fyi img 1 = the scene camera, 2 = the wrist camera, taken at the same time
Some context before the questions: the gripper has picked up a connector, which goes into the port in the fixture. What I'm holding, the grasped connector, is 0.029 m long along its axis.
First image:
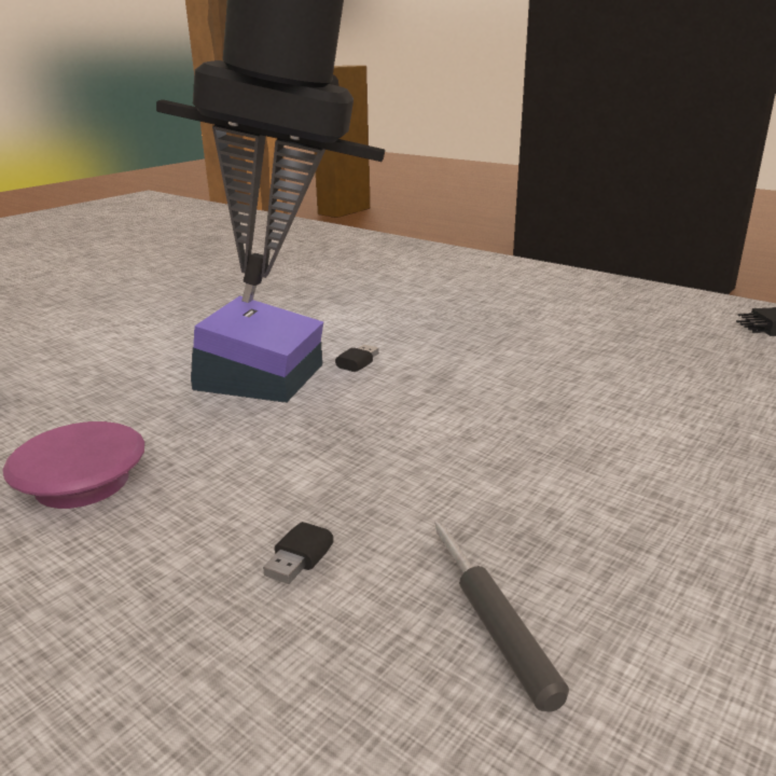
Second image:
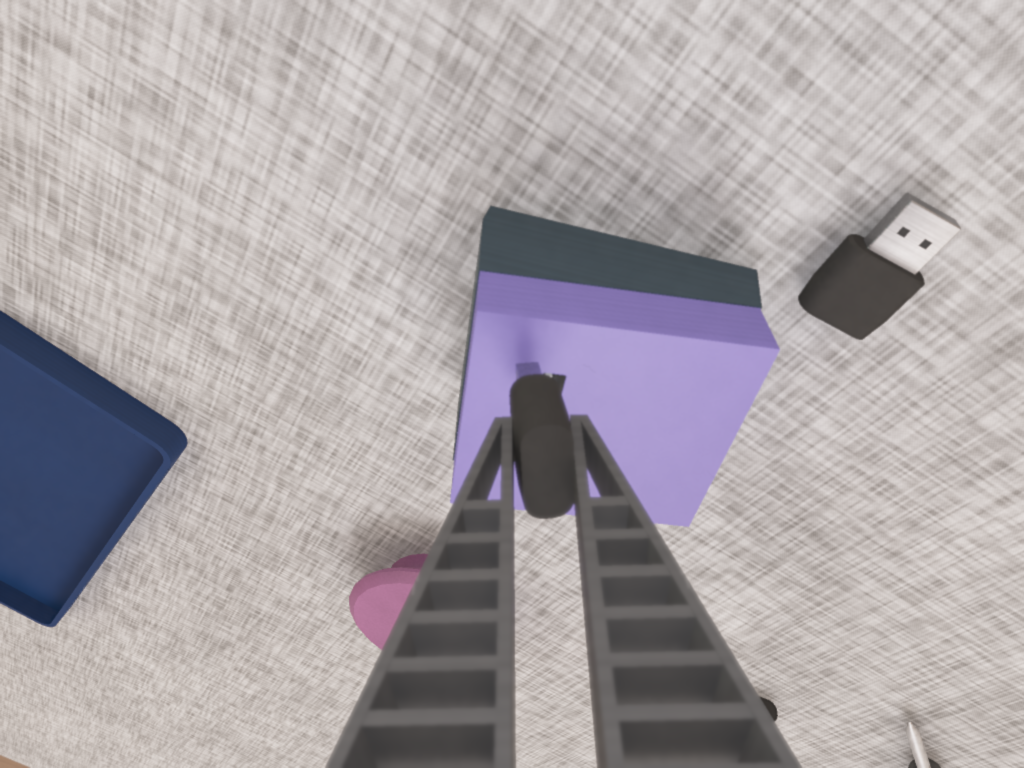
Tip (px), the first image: [247, 300]
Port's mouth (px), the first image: [250, 313]
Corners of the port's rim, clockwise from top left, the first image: [242, 315], [251, 308], [258, 310], [249, 317]
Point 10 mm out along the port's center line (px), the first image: [251, 298]
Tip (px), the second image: [528, 390]
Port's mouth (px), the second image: [549, 396]
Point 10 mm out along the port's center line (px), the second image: [551, 430]
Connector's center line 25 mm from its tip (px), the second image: [544, 459]
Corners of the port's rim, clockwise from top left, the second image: [542, 372], [566, 375], [555, 419], [532, 417]
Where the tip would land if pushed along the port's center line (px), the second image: [527, 374]
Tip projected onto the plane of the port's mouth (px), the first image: [246, 307]
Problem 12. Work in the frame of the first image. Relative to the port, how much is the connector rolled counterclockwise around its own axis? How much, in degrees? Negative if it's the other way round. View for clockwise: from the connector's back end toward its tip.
11
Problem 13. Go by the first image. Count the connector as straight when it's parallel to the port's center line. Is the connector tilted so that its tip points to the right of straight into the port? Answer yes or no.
no
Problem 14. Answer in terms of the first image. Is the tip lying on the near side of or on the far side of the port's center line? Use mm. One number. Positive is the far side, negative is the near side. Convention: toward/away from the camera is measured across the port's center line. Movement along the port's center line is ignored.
6.9
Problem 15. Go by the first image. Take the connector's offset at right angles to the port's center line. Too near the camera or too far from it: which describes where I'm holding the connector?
Too far from it.
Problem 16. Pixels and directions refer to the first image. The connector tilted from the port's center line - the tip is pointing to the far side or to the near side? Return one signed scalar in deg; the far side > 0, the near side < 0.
-12
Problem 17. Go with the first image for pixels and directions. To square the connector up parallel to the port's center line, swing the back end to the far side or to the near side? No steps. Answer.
Near side
